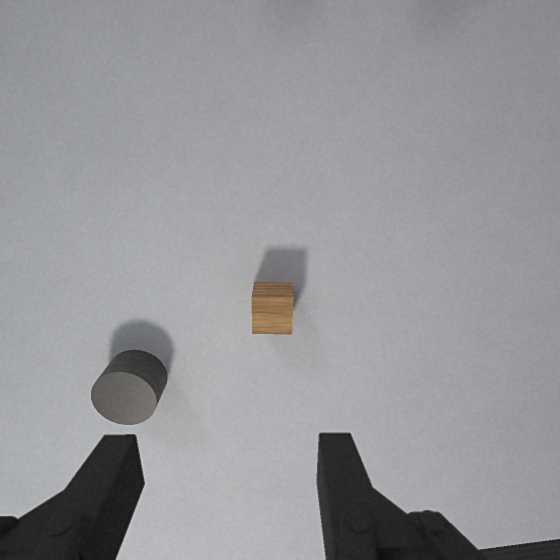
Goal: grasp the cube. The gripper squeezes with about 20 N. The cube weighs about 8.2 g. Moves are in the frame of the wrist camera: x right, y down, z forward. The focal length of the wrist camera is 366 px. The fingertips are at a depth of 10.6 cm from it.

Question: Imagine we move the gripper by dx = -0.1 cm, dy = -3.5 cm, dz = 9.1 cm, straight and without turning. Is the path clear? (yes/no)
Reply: yes
